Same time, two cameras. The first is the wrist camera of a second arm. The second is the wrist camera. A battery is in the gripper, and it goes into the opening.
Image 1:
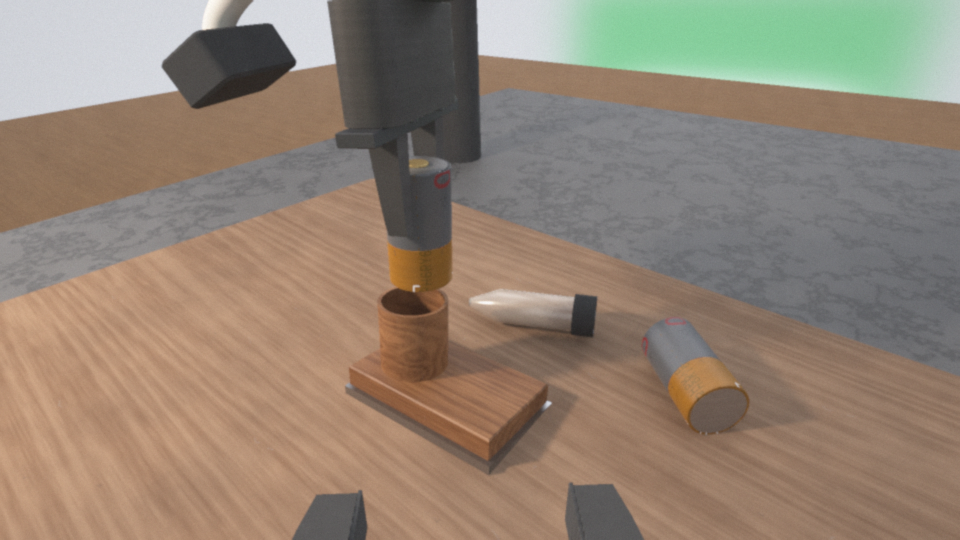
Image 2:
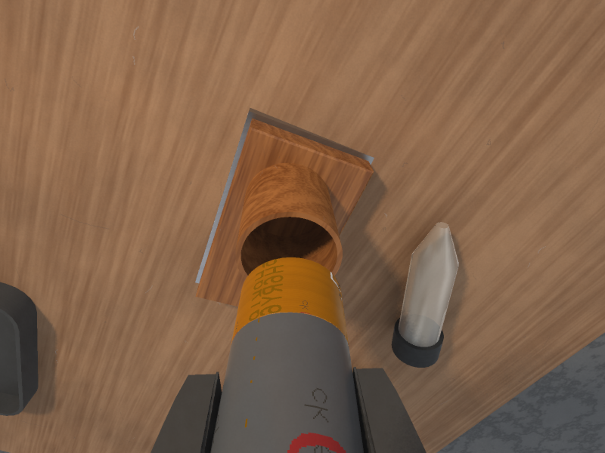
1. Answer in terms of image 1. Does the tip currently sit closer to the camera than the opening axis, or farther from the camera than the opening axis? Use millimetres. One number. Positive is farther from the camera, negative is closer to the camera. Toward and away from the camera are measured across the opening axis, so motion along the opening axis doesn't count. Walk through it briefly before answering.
Image 1: tip at x=421, y=277, opening at x=413, y=299
Image 2: tip at x=291, y=296, opening at x=289, y=257
Let g be the gap along the axis, d the offset away from image 1's camera, and s the offset to the right in image 1
s ≈ 4.7 mm
In image 1 it looks 11.9 mm out along the axis: 0.88 g + 0.47 d = 11.9
In image 2 it looks 0.3 mm across the axis (right is positive): 0.93 d + 0.36 s = 0.3
Solving: g = 14.3 mm, d = -1.5 mm
Answer: -1.5
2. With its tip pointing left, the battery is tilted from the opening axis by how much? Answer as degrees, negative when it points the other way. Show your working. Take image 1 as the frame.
Tip at x=421, y=277
50 mm back along its center line: x=417, y=186
If it were straight, that would be at x=419, y=185
The difference has a component of 2.1 px left
At about 2.06 px/mm, that's 2.1 / 2.06 = 1.0 mm
Its tail end leans asin(1.0 / 50) = 1° that way, so its tip points right
Answer: -1
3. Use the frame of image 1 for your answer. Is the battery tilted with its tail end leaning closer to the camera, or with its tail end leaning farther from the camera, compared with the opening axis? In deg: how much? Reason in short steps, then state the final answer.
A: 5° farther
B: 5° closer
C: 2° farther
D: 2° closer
If it were straight, the battery would be seen about 64° from end-on
It's seen about 62° from end-on
Its tail end leans 64 - 62 = 2° closer to the camera, so its tip points farther from the camera
Answer: D
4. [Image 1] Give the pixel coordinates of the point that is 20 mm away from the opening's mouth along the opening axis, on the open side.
x=412, y=266
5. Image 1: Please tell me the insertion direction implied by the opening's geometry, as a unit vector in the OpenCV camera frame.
[-0.04, 0.90, 0.43]
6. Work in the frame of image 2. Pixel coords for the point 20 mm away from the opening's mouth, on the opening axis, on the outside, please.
x=290, y=297
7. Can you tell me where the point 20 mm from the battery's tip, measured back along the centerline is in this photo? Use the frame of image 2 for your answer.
x=290, y=345
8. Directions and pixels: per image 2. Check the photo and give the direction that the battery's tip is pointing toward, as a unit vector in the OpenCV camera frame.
[-0.01, -0.54, 0.84]
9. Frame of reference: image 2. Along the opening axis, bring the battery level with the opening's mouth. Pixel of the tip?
x=290, y=268
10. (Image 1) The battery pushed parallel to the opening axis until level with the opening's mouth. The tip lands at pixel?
x=421, y=300
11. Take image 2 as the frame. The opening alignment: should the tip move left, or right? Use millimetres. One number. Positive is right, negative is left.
-0.3
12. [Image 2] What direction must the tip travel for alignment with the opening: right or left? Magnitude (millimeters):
0.3 mm left
